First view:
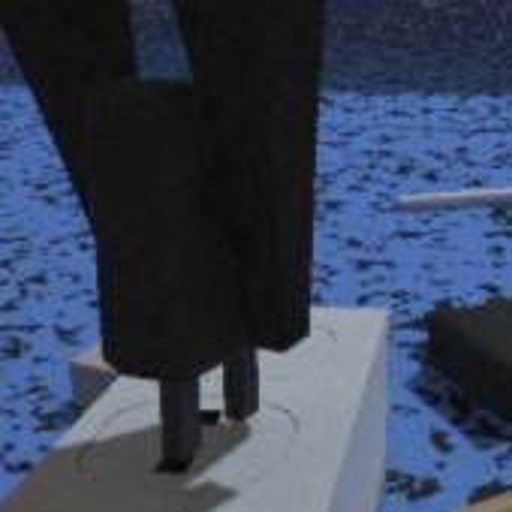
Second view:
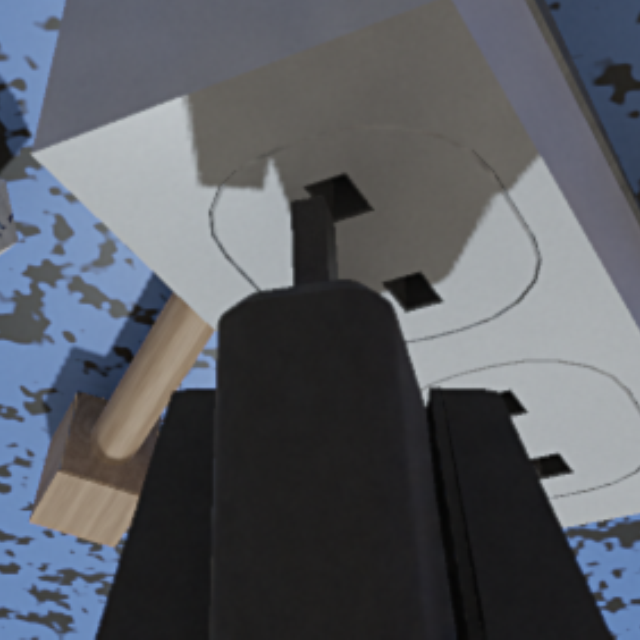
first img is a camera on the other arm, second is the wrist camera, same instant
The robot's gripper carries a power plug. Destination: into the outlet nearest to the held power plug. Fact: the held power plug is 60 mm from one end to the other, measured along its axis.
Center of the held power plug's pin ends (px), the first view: (213, 434)
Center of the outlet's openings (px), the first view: (191, 439)
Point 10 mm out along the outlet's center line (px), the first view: (188, 386)
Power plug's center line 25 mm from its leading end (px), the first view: (209, 293)
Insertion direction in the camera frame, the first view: [0.03, 0.93, 0.37]
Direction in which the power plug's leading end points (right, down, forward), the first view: [0.02, 0.95, 0.31]
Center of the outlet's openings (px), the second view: (377, 247)
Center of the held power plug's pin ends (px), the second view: (331, 261)
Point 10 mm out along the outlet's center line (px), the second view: (382, 316)
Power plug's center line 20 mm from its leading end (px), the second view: (340, 414)
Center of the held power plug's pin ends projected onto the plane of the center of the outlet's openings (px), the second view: (331, 245)
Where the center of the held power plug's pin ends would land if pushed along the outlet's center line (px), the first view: (214, 447)

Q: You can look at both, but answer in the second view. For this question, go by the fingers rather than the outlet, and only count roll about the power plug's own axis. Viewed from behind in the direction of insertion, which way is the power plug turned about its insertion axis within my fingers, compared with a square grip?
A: Anticlockwise

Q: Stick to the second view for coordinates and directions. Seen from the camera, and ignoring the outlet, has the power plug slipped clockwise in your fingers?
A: No

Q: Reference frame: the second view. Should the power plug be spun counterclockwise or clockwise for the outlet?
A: Counterclockwise

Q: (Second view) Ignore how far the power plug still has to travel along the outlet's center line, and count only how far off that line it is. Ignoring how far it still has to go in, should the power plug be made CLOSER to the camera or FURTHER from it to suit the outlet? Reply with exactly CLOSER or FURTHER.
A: FURTHER

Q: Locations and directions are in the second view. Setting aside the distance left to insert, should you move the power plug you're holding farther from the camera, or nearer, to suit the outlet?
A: Farther

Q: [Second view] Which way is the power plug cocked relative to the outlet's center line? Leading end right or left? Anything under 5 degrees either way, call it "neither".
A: neither

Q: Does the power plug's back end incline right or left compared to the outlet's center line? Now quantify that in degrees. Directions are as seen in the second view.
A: 1.4 degrees right

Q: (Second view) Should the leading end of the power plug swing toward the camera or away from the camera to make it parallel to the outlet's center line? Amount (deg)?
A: 2.8 degrees away

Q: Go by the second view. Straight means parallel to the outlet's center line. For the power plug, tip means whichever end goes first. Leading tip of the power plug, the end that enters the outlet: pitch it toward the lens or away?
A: Away

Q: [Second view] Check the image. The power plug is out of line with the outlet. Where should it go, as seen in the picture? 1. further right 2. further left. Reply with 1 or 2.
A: 1

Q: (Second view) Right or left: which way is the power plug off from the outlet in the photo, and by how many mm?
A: Left, 6 mm
